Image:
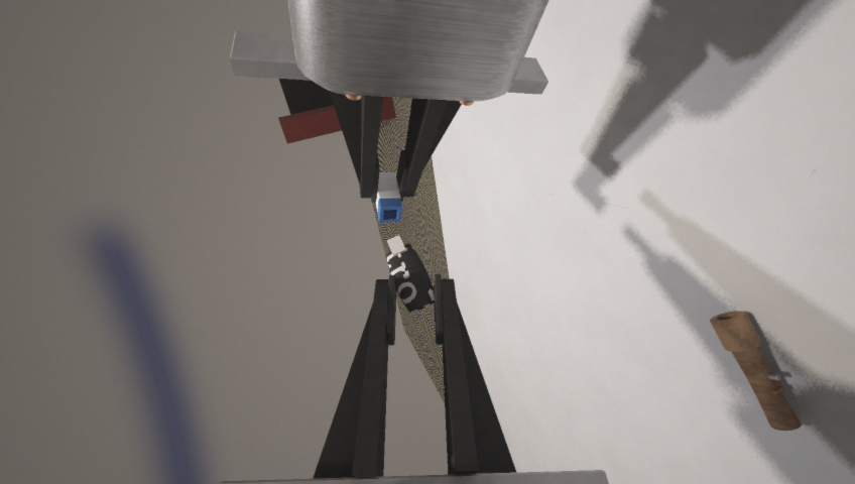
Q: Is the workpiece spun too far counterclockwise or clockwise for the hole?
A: Counterclockwise

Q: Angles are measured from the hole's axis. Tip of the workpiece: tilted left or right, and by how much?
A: Left by 11°

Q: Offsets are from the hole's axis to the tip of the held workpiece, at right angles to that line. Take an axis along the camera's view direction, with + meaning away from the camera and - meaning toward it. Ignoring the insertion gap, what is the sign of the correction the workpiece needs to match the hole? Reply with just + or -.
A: +

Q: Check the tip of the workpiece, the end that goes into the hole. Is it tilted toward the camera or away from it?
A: Toward the camera

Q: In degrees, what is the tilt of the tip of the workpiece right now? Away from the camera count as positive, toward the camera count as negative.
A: -3°

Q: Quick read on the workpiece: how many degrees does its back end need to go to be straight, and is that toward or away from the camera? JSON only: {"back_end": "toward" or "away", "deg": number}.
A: {"back_end": "toward", "deg": 3}
